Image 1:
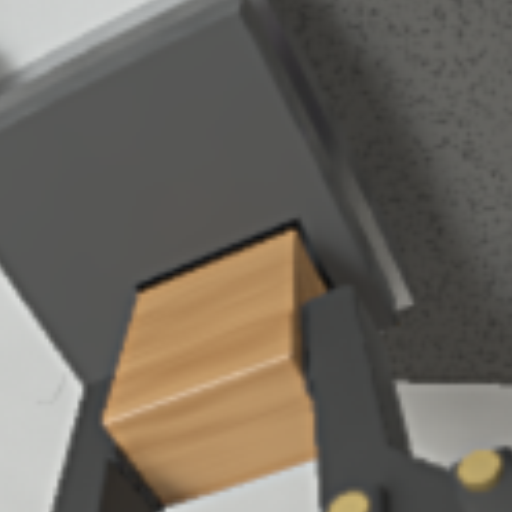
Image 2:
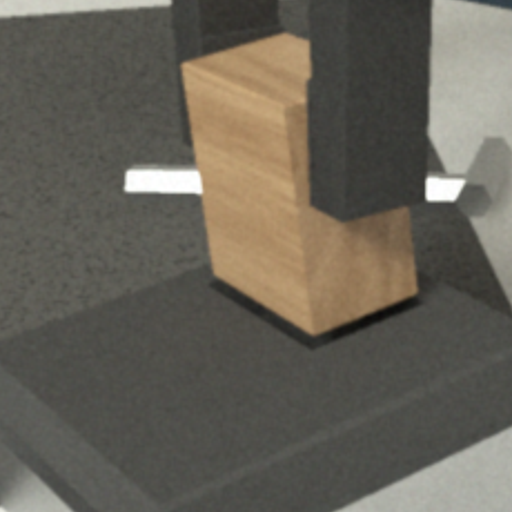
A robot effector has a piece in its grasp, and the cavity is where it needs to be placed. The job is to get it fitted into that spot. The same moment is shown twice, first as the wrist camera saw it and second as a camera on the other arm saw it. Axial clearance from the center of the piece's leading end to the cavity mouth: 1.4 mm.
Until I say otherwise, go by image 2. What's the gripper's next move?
It's lined up and straight, so slide it straight in.
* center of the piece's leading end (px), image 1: [239, 304]
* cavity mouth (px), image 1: [240, 299]
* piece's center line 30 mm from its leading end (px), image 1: [227, 411]
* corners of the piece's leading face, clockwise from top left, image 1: [139, 292], [294, 229], [339, 316], [190, 372]
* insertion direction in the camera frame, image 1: [0.05, -0.55, 0.84]
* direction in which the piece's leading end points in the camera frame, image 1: [0.05, -0.55, 0.83]
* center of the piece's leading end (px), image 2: [313, 285]
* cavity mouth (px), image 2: [313, 293]
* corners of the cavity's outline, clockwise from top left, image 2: [205, 284], [314, 243], [426, 303], [311, 350]
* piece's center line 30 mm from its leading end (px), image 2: [289, 106]
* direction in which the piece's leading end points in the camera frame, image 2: [0.10, 0.93, 0.36]
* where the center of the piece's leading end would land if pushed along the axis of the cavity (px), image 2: [314, 293]
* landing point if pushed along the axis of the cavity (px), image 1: [240, 300]
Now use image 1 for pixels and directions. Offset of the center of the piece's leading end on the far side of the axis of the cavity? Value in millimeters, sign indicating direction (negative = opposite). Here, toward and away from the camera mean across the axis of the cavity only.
0.2
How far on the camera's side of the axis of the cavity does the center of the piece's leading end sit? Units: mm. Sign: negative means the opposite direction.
-0.2
